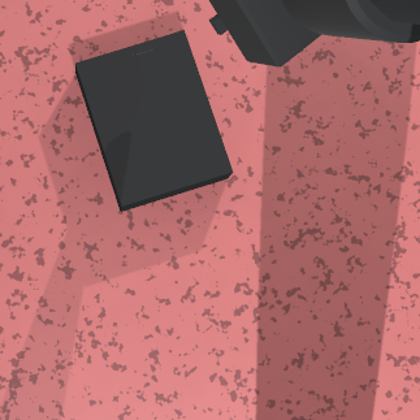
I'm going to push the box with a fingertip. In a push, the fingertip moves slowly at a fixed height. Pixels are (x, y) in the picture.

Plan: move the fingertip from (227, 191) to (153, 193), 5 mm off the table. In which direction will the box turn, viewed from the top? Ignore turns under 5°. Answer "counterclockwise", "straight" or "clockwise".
clockwise
